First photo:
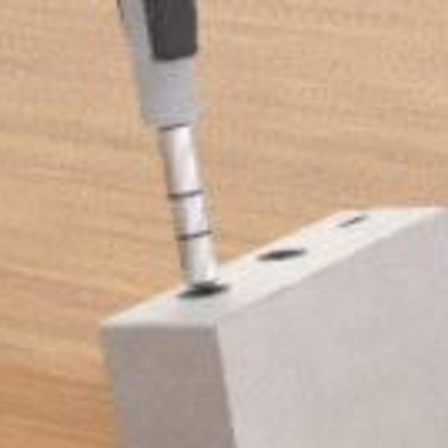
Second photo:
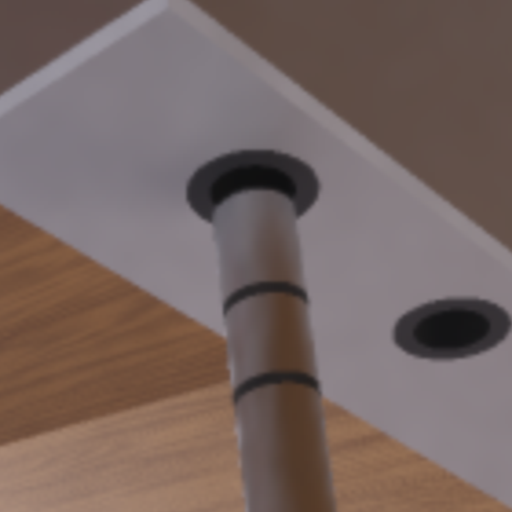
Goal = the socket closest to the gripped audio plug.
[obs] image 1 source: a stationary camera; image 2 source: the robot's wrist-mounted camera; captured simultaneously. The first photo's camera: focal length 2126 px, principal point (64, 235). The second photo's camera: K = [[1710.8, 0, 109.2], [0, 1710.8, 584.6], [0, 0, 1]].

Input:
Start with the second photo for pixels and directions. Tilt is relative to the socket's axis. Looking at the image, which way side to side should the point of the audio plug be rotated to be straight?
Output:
Right
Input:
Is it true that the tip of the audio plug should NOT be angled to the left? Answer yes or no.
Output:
yes
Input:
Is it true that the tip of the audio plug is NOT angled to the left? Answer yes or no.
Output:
no
